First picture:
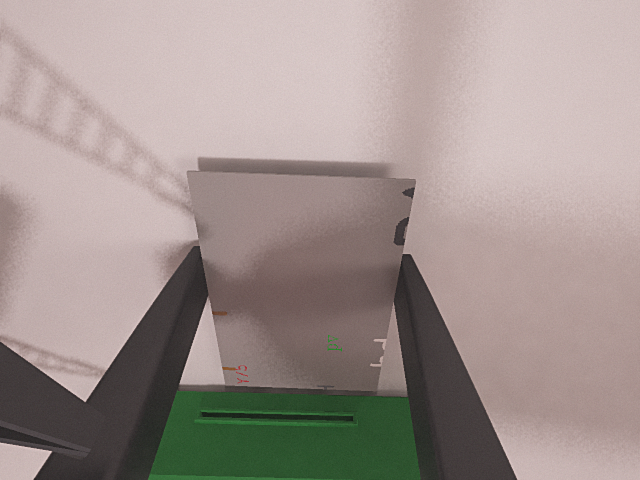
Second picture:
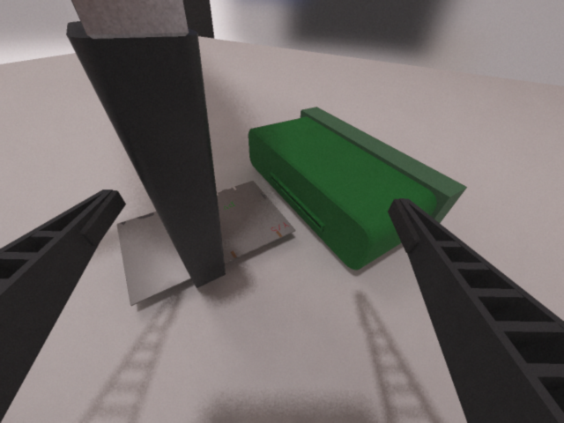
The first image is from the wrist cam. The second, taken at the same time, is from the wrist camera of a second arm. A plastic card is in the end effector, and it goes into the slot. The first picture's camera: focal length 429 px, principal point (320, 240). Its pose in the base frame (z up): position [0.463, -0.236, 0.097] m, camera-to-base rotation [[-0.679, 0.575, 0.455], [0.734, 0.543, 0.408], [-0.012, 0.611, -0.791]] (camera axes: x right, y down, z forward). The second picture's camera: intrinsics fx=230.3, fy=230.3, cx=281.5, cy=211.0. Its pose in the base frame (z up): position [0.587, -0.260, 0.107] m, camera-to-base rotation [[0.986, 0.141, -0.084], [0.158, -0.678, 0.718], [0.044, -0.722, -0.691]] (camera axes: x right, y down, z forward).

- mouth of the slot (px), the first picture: (276, 415)
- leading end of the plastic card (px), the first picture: (301, 387)
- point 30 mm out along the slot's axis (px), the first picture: (273, 364)
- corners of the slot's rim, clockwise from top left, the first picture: (202, 411), (351, 415), (351, 420), (201, 416)
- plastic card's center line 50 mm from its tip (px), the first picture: (301, 286)
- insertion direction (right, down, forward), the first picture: [-0.03, 0.79, 0.61]
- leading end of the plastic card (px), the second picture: (272, 203)
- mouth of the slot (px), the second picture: (292, 199)
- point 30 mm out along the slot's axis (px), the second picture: (249, 216)
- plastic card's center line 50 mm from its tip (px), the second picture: (195, 232)
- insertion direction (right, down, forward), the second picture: [0.85, -0.34, 0.41]
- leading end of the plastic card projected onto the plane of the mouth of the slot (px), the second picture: (284, 198)
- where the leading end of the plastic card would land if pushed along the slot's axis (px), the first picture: (301, 402)
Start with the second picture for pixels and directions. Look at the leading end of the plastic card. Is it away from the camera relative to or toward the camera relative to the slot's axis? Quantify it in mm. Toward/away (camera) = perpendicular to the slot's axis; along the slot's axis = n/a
away, 10 mm
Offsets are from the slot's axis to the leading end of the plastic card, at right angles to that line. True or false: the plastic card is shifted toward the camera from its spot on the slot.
False
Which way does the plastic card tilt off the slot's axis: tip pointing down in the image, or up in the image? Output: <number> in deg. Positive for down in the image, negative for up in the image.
0.0
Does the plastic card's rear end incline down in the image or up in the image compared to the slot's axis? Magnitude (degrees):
0.0 degrees
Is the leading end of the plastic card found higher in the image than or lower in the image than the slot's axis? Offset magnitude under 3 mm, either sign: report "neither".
neither
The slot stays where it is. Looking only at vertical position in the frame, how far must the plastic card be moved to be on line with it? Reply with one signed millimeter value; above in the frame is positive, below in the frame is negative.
-2 mm
